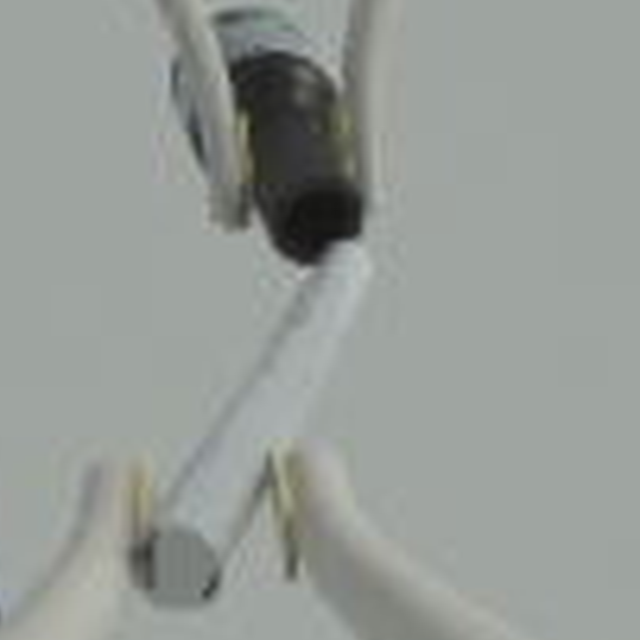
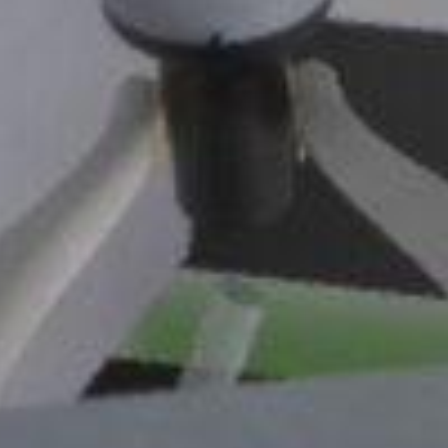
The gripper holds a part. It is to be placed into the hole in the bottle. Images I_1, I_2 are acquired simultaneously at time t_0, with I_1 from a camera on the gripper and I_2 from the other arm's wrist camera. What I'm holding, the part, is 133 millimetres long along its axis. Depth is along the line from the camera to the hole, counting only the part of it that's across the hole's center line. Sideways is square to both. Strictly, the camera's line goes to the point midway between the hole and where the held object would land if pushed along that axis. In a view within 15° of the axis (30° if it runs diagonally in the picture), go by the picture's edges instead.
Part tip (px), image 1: (347, 266)
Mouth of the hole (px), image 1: (317, 221)
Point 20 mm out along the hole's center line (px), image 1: (344, 275)
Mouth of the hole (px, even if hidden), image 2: (233, 189)
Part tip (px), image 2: (241, 292)
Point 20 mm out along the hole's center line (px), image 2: (240, 271)
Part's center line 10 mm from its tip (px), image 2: (223, 340)
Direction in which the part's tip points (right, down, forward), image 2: [0.33, -0.90, -0.29]
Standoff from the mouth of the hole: 22.0 mm
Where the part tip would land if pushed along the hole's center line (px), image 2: (234, 202)
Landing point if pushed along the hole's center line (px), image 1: (316, 207)
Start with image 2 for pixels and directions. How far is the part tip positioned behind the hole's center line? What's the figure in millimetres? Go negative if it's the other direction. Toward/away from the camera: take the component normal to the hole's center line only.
-3.0
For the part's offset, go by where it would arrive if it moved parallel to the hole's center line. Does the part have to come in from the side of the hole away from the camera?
No
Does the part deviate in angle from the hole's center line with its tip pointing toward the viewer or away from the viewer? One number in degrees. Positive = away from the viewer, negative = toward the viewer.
19.3
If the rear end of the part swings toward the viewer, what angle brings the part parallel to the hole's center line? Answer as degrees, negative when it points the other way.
-19.3
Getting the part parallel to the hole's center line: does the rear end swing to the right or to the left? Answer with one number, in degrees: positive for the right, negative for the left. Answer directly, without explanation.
21.9
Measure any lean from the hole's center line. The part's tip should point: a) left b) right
a
